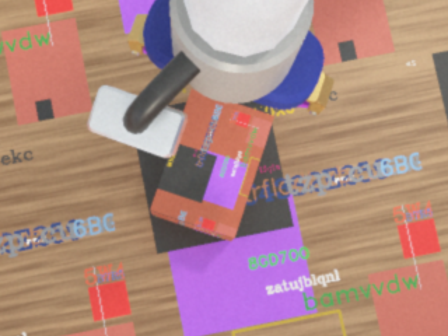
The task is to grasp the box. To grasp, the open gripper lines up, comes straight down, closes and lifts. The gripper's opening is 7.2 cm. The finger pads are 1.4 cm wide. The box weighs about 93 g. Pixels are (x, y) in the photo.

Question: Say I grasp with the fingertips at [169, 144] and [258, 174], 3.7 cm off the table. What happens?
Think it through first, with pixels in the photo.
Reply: Way in: clear.
The fingers overlap it by 2.2 cm from their tips.
Width at the pads: 6.5 cm
Once gripped, the pads press on it head-on.
Weight: about 93 g
Center of mass: [211, 167], 0.6 cm horizontally from the middle of where it's gripped
The pads can hold that.
Answer: It's held firmly, and lifts cleanly.
